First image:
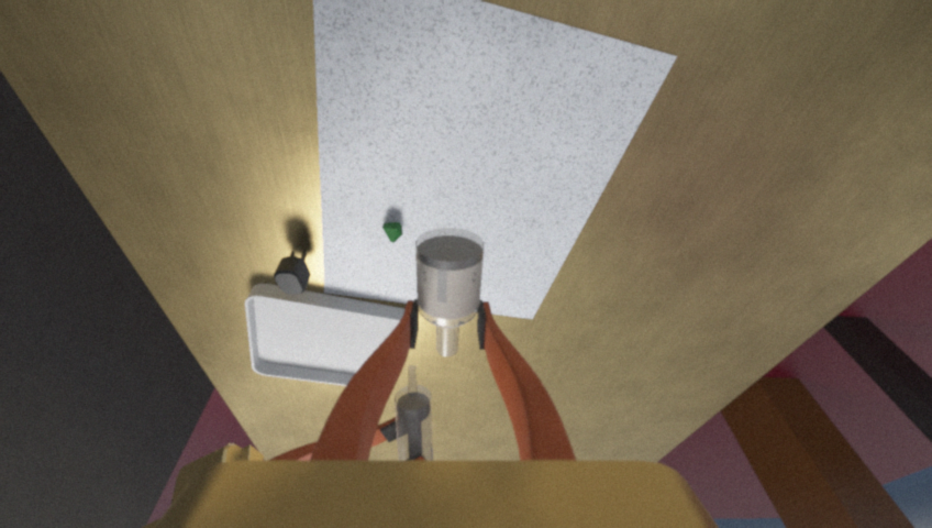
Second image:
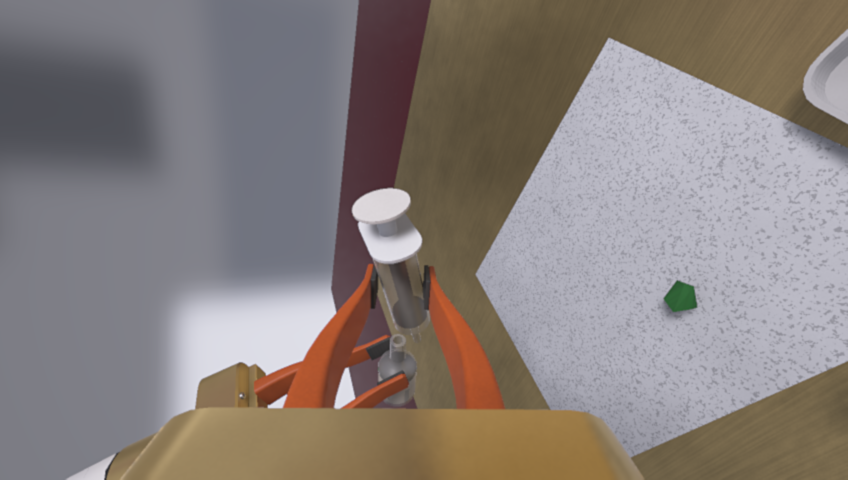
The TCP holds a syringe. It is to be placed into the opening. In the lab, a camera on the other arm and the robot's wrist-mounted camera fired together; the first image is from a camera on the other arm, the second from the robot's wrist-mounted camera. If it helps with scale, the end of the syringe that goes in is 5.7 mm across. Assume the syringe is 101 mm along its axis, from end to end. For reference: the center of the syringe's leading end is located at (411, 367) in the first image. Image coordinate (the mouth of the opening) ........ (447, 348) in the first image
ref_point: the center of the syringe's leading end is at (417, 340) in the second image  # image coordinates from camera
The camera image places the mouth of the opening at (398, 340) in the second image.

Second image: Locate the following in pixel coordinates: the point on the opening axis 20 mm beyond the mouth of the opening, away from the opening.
(398, 320)

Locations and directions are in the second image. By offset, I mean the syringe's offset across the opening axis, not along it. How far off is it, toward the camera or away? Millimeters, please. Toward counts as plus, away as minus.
+16 mm

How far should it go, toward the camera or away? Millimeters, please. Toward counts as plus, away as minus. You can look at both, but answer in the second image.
-16 mm

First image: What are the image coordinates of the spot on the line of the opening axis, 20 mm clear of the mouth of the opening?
(446, 375)

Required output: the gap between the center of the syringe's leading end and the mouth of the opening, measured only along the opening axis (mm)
21 mm

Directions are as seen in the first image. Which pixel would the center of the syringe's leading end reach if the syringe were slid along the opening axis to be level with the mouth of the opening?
(410, 340)

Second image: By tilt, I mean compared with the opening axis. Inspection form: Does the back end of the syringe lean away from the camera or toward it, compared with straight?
The back end leans 3° toward the camera.

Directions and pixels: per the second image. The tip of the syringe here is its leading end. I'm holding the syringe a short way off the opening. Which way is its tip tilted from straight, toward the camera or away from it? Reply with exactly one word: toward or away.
away

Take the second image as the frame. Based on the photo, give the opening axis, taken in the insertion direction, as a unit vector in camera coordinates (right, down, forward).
[-0.06, 0.80, 0.59]

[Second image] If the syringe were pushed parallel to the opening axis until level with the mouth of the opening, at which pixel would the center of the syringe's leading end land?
(416, 360)

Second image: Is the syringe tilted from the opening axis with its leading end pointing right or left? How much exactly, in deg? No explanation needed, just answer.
right, 12 deg

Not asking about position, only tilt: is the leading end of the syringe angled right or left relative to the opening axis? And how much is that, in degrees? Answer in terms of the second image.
right, 12 deg

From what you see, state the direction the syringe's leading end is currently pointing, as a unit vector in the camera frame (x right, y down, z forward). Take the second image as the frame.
[0.15, 0.76, 0.63]

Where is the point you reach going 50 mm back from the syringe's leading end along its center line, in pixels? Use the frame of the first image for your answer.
(414, 435)

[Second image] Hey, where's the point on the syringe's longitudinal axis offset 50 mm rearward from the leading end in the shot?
(402, 285)

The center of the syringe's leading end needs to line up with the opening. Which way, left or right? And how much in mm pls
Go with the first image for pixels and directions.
right, 19 mm

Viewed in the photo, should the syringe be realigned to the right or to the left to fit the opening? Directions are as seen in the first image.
Right
